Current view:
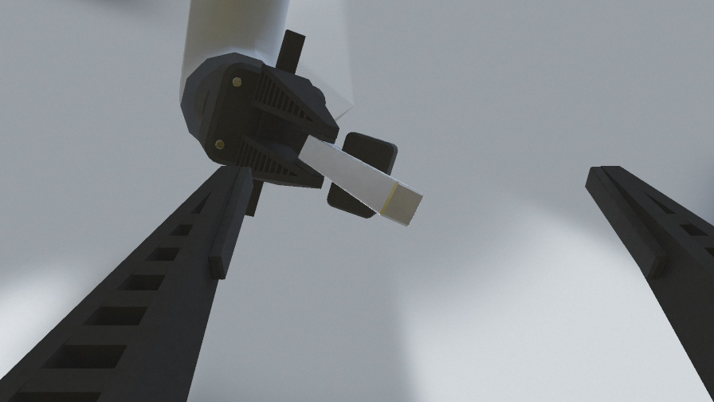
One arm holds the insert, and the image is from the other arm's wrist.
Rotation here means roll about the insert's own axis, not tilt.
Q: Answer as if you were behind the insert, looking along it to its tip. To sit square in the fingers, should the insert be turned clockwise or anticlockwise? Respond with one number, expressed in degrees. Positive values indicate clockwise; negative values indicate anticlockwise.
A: 9

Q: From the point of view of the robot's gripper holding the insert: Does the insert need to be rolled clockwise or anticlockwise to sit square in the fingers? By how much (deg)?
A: 9 degrees clockwise
